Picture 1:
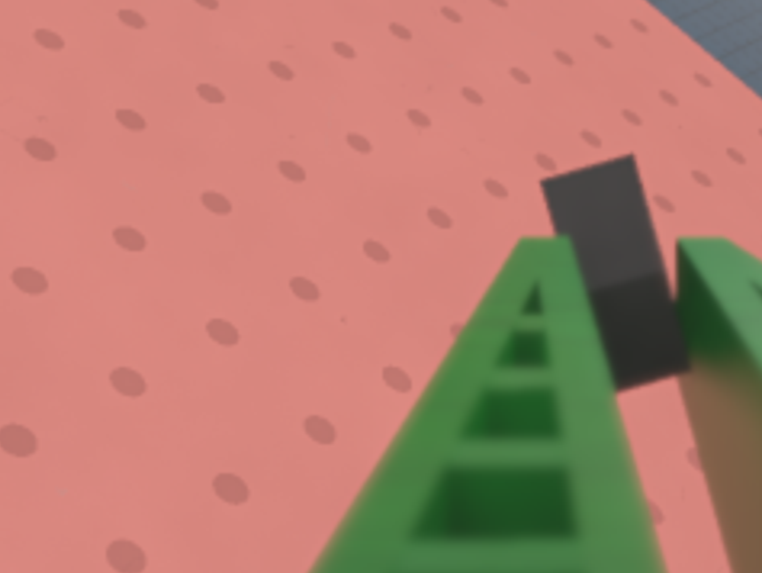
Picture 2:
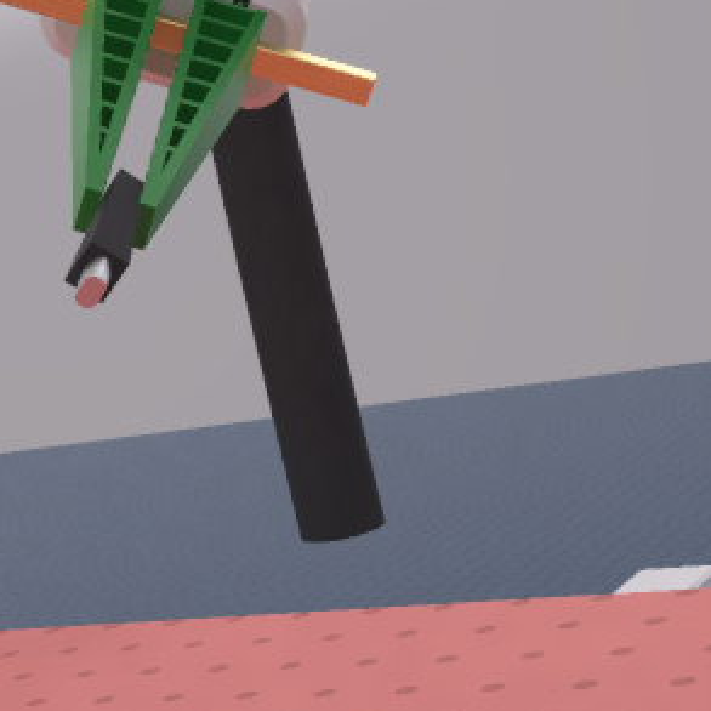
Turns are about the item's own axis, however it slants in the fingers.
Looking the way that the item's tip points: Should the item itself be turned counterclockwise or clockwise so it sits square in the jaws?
clockwise

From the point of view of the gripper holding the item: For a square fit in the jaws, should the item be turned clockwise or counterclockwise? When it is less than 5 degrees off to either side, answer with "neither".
clockwise

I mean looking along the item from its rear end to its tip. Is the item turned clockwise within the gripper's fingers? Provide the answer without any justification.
no
